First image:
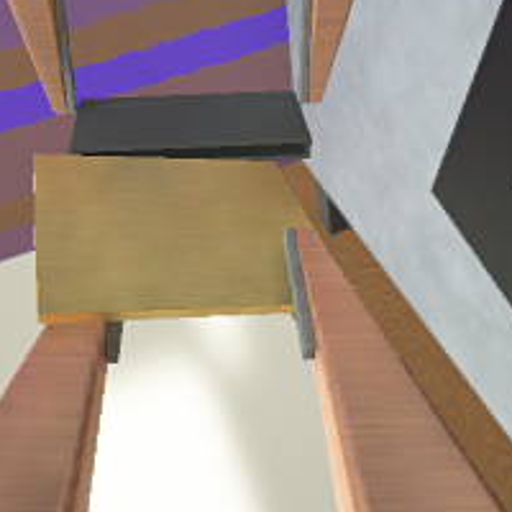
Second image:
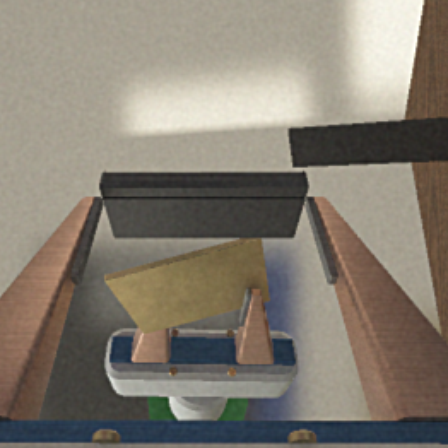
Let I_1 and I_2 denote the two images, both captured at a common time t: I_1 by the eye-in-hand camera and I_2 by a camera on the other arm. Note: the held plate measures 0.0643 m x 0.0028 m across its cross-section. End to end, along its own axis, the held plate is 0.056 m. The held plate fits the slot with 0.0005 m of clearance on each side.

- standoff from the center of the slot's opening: 11.2 mm
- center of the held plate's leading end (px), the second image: (182, 256)
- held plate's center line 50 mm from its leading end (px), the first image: (201, 292)
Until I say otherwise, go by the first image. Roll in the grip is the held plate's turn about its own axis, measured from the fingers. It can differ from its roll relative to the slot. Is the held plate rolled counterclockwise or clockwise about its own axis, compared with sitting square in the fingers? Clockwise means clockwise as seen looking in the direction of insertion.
clockwise
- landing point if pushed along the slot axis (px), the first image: (159, 140)
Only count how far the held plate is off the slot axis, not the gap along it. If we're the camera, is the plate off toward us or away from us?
toward us
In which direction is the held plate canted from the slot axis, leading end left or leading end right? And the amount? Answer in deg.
left, 10°
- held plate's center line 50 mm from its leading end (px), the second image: (204, 310)
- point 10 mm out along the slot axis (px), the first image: (192, 173)
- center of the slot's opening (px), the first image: (191, 153)
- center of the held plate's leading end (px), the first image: (159, 162)
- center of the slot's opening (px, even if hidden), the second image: (203, 230)
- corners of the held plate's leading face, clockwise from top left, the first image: (33, 153), (274, 161), (271, 169), (33, 163)
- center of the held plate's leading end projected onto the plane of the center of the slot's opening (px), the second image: (181, 241)
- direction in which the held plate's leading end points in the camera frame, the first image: [-0.22, -0.59, 0.78]
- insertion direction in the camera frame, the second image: [-0.01, -0.65, -0.76]
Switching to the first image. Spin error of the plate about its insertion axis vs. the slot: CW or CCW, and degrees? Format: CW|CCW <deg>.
CW 11
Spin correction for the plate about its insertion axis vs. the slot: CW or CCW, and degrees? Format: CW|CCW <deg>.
CCW 11
